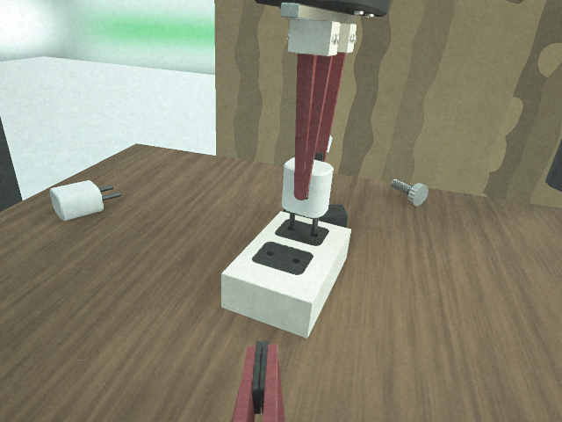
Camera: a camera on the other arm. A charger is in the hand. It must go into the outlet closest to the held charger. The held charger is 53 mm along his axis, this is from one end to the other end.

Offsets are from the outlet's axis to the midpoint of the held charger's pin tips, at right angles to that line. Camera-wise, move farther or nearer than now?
Nearer
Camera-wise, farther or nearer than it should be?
Farther
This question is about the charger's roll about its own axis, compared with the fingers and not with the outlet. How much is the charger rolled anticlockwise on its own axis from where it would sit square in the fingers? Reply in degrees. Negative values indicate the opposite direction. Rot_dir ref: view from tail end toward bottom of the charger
-6
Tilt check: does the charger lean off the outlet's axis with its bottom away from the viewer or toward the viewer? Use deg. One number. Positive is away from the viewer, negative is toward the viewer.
2
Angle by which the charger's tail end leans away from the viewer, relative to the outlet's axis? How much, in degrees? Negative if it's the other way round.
-2
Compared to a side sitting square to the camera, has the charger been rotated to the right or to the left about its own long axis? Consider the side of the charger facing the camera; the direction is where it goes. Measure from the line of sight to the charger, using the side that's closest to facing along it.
Left
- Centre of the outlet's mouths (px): [302, 231]
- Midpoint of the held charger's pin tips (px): [302, 229]
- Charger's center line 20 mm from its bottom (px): [304, 206]
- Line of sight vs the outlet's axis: 60°
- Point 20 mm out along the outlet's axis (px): [304, 208]
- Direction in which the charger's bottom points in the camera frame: [-0.05, 0.87, 0.49]
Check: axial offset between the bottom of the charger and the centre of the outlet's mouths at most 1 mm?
Yes
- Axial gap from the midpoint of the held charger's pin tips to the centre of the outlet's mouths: 0.6 mm
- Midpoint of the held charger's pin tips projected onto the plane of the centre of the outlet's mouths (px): [302, 229]
